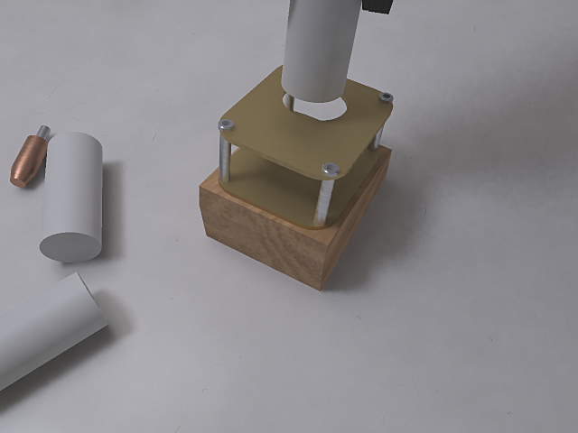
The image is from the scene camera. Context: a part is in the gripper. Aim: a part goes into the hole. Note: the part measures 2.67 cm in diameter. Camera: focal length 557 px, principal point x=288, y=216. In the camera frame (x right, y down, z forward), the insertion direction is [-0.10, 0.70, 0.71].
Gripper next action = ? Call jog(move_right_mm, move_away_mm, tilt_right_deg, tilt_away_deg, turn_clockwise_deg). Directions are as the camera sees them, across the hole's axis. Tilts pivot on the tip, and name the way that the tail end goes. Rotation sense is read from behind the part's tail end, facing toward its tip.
jog(2.1, 5.6, 0, -1, 0)
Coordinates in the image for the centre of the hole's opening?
x=315, y=100
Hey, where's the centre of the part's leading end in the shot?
x=312, y=84
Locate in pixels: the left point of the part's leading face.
x=281, y=80
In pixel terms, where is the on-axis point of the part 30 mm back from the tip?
x=323, y=16
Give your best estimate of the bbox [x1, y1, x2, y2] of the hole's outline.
[282, 82, 347, 120]
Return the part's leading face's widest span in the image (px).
63 px
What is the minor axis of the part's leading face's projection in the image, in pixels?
33 px
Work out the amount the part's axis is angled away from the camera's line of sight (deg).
59°
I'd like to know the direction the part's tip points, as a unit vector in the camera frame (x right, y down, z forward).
[-0.11, 0.71, 0.70]
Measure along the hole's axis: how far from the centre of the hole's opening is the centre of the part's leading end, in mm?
11 mm
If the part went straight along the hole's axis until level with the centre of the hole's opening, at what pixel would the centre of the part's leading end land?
x=309, y=107
